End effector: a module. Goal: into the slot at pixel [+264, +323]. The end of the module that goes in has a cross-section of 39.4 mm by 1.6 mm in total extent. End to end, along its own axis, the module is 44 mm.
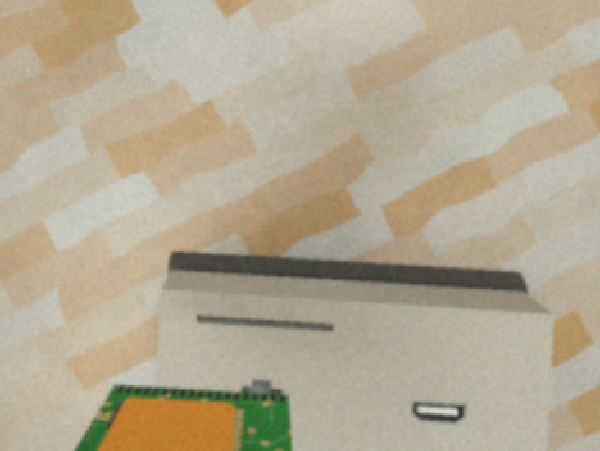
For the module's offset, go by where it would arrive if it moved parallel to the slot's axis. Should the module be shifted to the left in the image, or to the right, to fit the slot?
It should be shifted to the right.
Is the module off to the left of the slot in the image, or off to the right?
It's off to the left.
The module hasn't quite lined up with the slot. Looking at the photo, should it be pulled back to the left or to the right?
It should be pulled back to the right.
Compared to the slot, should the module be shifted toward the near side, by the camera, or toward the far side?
Toward the near side, 3.3 mm.
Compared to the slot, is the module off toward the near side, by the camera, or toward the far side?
Toward the far side, 3.3 mm.
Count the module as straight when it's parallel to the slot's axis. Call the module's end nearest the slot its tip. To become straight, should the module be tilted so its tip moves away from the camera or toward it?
It should be tilted so its tip moves toward the camera.
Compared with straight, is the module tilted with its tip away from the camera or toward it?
It's tilted with its tip away from the camera.
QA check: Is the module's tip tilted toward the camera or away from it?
The tip is tilted 3° away from the camera.
